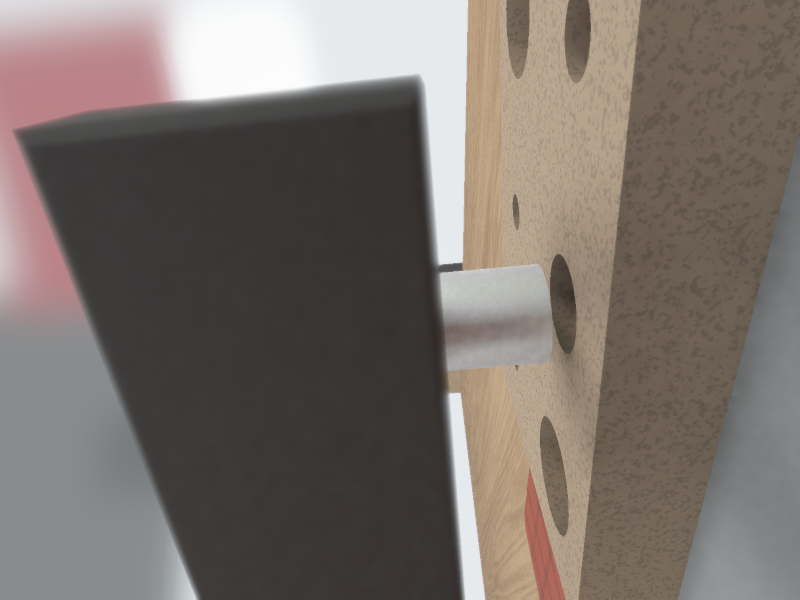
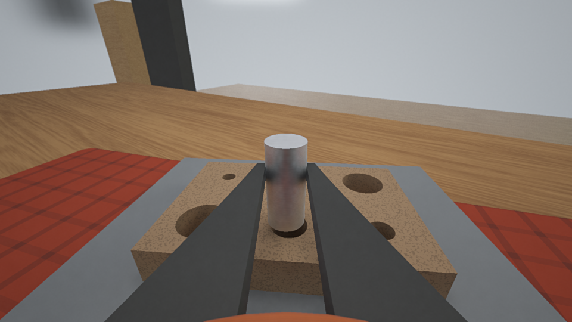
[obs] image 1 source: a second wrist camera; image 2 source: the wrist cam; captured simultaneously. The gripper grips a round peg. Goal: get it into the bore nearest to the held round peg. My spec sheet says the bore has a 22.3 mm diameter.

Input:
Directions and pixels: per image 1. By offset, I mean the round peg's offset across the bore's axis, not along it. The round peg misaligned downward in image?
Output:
Yes
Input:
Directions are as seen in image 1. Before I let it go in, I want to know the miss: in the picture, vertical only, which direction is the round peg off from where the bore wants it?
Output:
Down
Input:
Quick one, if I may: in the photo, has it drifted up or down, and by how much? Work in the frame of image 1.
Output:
Down, 1.6 mm
